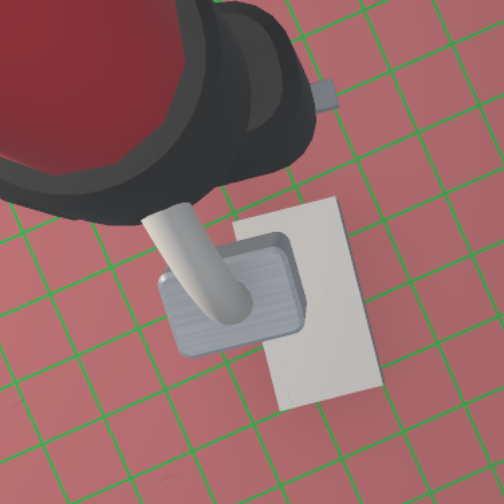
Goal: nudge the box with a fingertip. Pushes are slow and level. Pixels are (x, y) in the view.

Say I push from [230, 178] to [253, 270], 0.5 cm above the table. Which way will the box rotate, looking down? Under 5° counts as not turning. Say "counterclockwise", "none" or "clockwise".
counterclockwise
